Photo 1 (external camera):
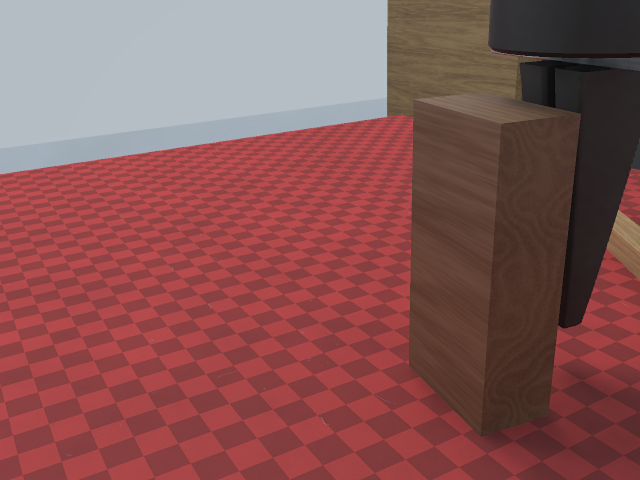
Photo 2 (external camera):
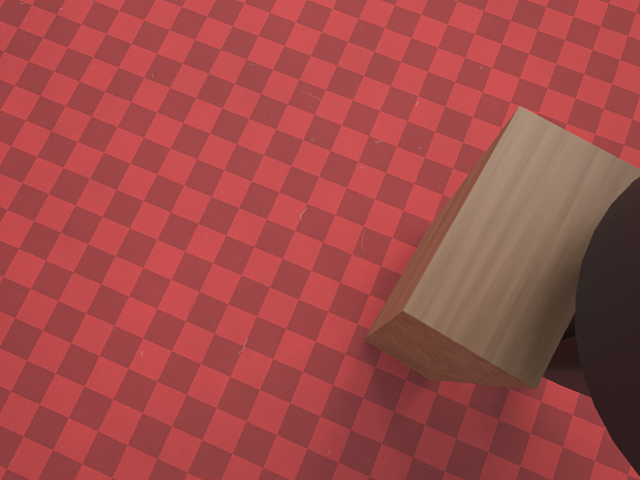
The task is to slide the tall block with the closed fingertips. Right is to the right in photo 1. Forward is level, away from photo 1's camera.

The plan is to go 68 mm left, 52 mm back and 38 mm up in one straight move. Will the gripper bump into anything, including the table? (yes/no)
yes
